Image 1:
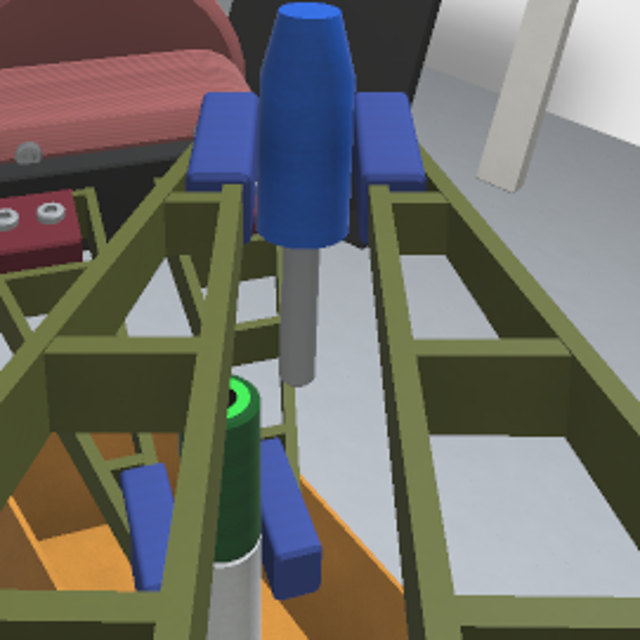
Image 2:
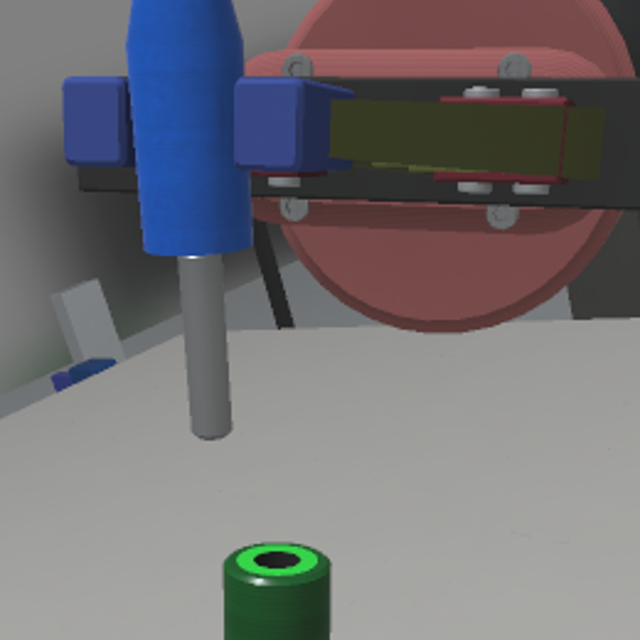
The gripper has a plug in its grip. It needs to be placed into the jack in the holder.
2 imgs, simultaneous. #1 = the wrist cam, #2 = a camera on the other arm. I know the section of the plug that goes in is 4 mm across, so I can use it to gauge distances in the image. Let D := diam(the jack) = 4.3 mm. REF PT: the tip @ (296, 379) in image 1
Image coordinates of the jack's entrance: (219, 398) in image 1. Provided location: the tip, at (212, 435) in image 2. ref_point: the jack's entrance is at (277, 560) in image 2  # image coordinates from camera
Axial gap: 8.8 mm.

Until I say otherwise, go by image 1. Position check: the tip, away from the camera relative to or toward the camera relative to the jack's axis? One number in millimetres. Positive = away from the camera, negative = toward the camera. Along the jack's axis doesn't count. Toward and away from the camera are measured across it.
-8.4

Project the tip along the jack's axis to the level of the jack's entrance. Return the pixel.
(296, 447)

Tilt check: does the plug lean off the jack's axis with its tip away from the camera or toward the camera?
toward

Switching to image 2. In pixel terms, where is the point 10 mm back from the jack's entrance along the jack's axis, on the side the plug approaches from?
(277, 454)

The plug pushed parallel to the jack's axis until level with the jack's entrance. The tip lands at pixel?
(214, 521)

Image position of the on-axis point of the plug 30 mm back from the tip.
(189, 105)

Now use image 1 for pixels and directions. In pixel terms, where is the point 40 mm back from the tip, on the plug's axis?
(309, 28)

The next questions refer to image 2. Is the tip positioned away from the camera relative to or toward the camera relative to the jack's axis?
away

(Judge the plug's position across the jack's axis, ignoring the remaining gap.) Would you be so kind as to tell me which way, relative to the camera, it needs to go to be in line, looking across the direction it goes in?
Toward the camera
